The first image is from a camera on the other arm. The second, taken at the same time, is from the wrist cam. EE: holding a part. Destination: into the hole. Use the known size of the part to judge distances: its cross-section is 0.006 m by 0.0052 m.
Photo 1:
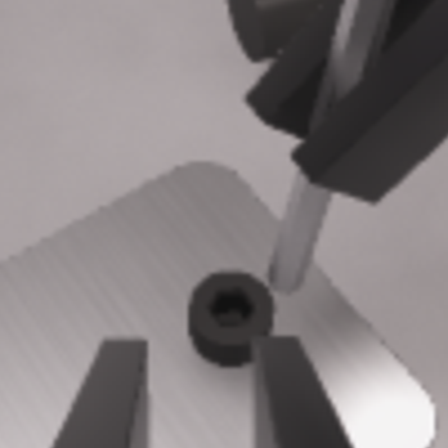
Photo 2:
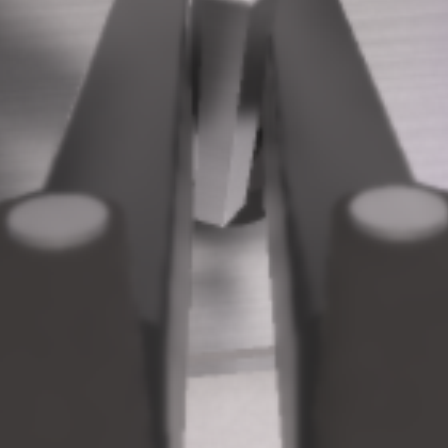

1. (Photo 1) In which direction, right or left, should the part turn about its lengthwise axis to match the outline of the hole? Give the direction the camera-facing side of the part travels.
Right

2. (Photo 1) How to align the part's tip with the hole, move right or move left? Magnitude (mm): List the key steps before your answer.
Tip at x=283, y=282, hole at x=231, y=307
Gap along the axis ≈ 3.1 mm
Pushed straight in, it lands at x=282, y=291
Its miss has a component of 48.6 px right
Scale that way ≈ 6.15 px/mm
Offset = 48.6 / 6.15 = 7.9 mm
Answer: Left, 7.9 mm

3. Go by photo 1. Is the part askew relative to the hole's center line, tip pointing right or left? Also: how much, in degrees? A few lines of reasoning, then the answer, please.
Tip at x=283, y=282
50 mm back along its center line: x=357, y=42
If it were straight, that would be at x=315, y=72
The difference has a component of 40.9 px right
At about 8.06 px/mm, that's 40.9 / 8.06 = 5.1 mm
Its tail end leans asin(5.1 / 50) = 6° that way, so its tip points left
Answer: Left, 6°

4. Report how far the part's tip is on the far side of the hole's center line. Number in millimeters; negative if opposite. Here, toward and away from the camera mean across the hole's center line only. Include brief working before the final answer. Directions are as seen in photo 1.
Photo 1: tip at x=283, y=282, hole at x=231, y=307
Photo 2: tip at x=215, y=198, hole at x=231, y=131
Let g be the gap along the axis, d the offset away from photo 1's camera, and s the offset to the right in photo 1
s ≈ 7.9 mm
In photo 1 it looks 4.6 mm out along the axis: 0.49 g + 0.87 d - 0.04 s = 4.6
In photo 2 it looks -6.4 mm out along the axis: 0.43 g - 0.56 d - 0.71 s = -6.4
Solving: g = 3.2 mm, d = 3.9 mm
Answer: +3.9

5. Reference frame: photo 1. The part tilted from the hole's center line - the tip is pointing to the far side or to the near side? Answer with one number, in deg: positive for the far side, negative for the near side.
-8

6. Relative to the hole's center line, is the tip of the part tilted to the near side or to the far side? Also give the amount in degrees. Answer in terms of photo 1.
Near side, 8°

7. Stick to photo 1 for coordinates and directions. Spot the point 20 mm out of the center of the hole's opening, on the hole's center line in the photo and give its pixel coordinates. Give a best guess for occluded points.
x=236, y=240

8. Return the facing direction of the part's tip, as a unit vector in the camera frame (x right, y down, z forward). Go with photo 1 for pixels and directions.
[-0.14, 0.64, 0.75]

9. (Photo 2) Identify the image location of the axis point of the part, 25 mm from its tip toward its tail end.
x=222, y=124

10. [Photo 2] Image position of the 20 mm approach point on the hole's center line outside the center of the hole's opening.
x=229, y=38

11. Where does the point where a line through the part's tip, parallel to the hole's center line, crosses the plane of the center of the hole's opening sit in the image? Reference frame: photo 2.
x=215, y=210

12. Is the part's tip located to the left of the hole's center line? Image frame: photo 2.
Yes

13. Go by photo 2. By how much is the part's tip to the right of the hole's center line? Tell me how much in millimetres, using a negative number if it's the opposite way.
-2.0
